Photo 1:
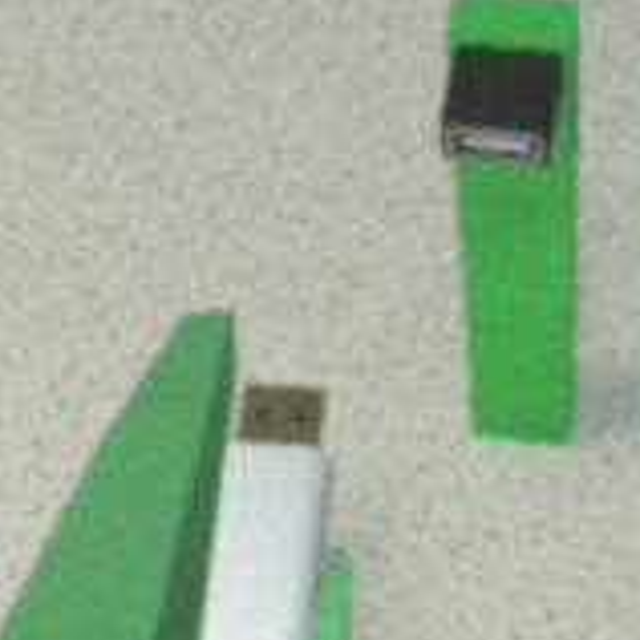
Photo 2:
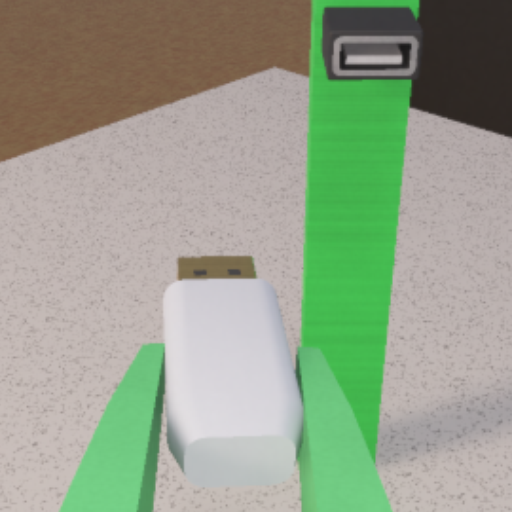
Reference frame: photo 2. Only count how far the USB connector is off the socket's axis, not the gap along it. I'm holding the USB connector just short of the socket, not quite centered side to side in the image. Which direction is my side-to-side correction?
Rightward.
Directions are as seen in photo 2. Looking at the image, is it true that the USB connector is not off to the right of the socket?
Yes
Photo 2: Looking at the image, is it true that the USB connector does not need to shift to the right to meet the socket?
No
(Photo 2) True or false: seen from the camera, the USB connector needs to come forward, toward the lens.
True
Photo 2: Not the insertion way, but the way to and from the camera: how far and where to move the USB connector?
20.5 mm closer to the camera
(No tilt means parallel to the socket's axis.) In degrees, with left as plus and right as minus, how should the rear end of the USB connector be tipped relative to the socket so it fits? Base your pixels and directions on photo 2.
+5°
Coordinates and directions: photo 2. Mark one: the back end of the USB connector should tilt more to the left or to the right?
left
